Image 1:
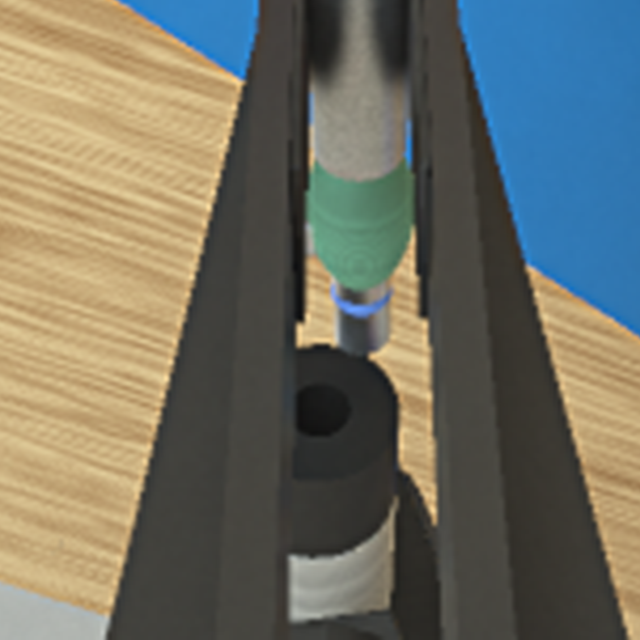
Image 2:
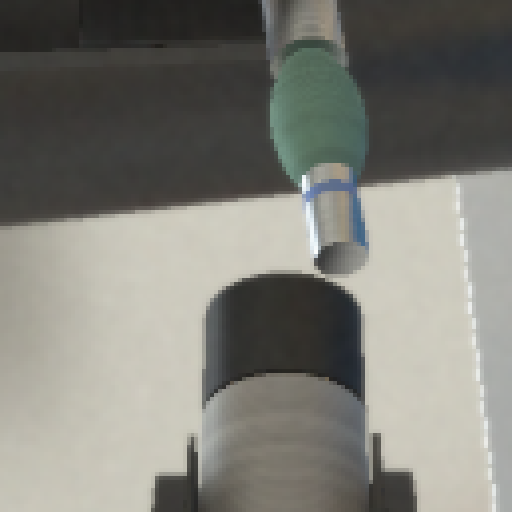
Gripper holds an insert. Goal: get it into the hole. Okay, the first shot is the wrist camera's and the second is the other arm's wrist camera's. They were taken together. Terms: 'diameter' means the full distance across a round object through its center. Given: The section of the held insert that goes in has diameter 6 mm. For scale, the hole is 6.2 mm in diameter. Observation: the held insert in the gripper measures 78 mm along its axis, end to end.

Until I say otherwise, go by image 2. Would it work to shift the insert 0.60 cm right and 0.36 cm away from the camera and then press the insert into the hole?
No. That move goes the wrong way. Swing the insert's rear end 6.1 degrees right, pivoting on its tip. Move the insert 0.60 cm left and 0.36 cm away from the camera. Then slide it straight in.
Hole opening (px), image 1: (319, 410)
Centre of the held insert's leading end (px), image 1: (362, 330)
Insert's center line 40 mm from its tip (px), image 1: (359, 51)
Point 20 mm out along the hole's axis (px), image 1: (322, 264)
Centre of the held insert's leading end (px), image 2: (341, 259)
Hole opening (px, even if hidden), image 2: (283, 318)
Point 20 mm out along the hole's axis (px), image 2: (283, 168)
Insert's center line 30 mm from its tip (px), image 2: (307, 53)
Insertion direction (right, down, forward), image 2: [0.03, 0.75, -0.66]
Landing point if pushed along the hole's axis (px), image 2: (342, 296)
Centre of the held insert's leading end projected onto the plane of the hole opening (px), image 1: (361, 363)
